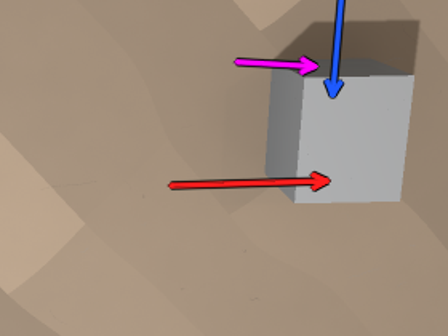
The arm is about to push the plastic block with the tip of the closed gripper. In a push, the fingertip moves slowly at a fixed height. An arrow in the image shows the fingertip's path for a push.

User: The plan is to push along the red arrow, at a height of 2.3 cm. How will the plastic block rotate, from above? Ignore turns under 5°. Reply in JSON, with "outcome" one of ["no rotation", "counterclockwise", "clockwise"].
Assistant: {"outcome": "counterclockwise"}
